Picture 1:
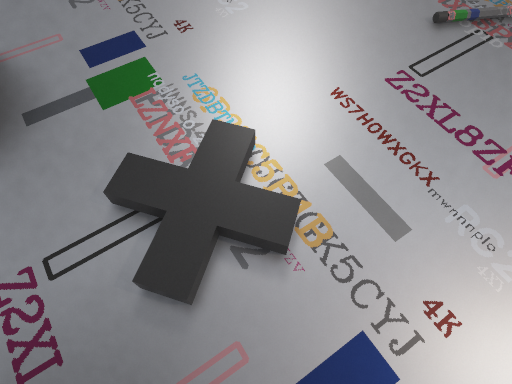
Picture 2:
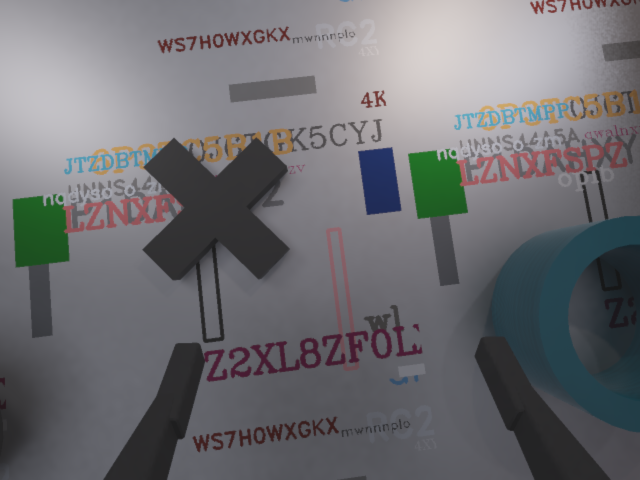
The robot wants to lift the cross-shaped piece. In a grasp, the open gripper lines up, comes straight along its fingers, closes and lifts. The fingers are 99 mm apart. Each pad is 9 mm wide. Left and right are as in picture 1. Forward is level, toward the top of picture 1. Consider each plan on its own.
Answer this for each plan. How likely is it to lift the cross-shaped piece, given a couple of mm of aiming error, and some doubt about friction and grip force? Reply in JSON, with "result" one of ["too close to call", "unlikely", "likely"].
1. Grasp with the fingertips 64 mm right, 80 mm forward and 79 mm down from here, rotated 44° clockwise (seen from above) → {"result": "too close to call"}
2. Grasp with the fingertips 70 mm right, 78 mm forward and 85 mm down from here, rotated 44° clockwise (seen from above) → {"result": "likely"}
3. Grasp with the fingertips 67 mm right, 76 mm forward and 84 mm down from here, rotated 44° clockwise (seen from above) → {"result": "likely"}
